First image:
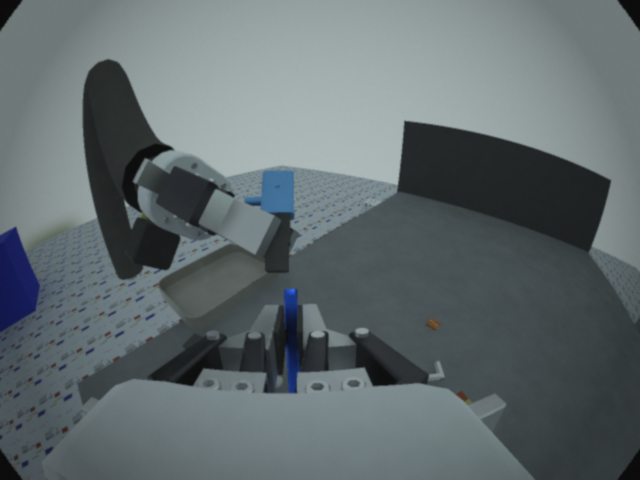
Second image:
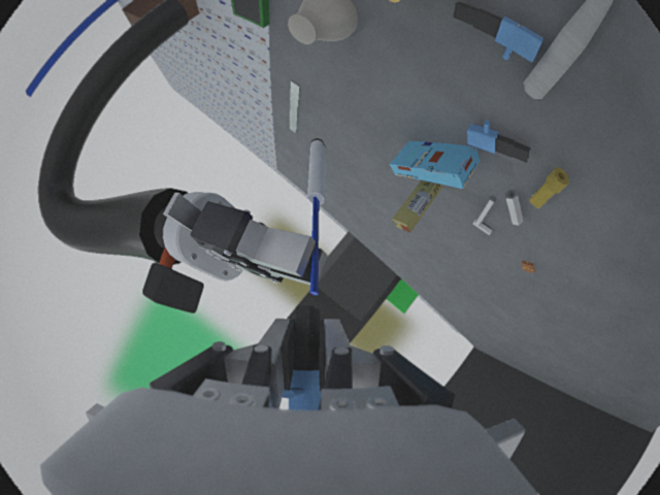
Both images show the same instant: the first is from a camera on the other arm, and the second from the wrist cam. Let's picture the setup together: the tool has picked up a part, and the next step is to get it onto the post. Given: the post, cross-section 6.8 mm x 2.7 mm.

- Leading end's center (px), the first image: x=277, y=271
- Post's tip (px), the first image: x=290, y=289
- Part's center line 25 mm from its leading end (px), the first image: x=277, y=226
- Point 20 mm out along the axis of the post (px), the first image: x=289, y=251
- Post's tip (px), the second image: x=314, y=293
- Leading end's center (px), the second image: x=308, y=307
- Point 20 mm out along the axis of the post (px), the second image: x=313, y=330
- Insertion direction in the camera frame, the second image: [-0.01, -0.90, 0.44]
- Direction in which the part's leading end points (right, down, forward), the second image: [-0.01, -0.90, 0.44]
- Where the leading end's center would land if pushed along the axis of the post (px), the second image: x=308, y=290
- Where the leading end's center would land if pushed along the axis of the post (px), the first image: x=277, y=289

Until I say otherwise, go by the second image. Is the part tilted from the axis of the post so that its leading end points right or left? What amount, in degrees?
0°

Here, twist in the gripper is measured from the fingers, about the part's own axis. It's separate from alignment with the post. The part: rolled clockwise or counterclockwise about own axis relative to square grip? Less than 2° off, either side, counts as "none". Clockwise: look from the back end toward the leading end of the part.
Counterclockwise

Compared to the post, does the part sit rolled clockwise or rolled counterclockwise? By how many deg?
1° counterclockwise

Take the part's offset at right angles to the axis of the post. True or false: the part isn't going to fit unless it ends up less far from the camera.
False

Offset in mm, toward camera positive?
5.9 mm

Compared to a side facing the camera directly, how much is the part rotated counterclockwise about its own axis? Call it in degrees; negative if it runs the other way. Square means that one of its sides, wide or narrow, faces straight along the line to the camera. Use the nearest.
26

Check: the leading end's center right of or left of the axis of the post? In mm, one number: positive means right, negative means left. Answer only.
-2.9

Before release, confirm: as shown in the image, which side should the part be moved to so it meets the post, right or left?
Right
